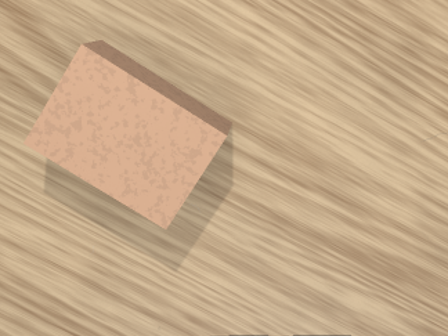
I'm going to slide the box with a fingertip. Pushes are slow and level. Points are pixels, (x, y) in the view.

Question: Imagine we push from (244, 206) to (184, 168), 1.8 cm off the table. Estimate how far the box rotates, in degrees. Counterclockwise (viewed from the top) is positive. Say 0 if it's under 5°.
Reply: 0

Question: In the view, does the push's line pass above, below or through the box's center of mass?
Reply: Through it

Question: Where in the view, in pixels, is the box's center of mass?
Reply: (133, 132)

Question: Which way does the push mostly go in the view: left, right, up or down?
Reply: left
